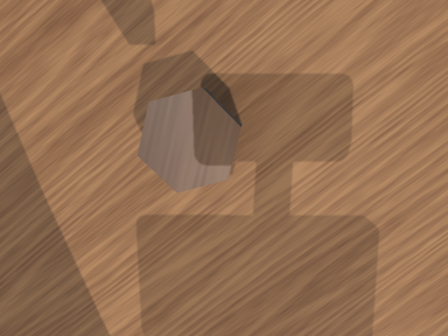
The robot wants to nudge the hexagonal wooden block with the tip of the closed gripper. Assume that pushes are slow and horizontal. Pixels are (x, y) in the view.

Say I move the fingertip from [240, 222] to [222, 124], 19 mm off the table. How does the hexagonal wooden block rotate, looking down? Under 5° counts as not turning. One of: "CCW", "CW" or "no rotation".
CCW
